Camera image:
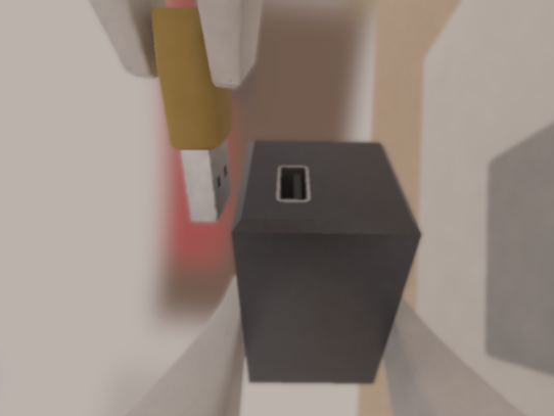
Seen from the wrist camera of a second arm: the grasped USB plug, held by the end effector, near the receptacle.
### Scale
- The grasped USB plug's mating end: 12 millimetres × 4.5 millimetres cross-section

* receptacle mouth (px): (293, 182)
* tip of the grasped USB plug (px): (212, 207)
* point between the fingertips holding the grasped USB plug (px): (192, 73)
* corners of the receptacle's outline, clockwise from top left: (280, 167), (305, 167), (307, 200), (279, 200)
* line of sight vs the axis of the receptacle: 59°
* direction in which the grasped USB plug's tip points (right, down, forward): [0.00, 0.85, 0.52]
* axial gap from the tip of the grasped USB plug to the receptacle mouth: 1.2 mm
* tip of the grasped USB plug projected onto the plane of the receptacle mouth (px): (213, 212)
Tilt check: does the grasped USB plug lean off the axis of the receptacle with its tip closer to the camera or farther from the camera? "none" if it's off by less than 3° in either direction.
closer
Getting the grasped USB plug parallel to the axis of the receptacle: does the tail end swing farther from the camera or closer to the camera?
closer
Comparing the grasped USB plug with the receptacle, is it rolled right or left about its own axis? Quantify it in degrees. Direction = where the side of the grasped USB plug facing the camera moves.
left, 3°
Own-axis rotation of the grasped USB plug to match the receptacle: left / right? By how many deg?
right, 3°
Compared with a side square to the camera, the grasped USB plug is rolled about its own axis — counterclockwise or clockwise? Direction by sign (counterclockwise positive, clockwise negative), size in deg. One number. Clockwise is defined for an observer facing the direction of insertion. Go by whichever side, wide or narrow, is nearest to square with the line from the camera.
-15
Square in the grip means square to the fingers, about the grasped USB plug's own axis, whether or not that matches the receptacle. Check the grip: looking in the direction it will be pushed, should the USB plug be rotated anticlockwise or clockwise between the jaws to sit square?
It should be rotated clockwise between the jaws.
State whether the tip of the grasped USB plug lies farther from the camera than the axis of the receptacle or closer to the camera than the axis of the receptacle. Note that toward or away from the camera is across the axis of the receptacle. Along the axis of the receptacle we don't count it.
closer
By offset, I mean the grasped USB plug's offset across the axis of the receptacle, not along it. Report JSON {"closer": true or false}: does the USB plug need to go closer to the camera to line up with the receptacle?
{"closer": false}
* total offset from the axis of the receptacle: 17.8 mm
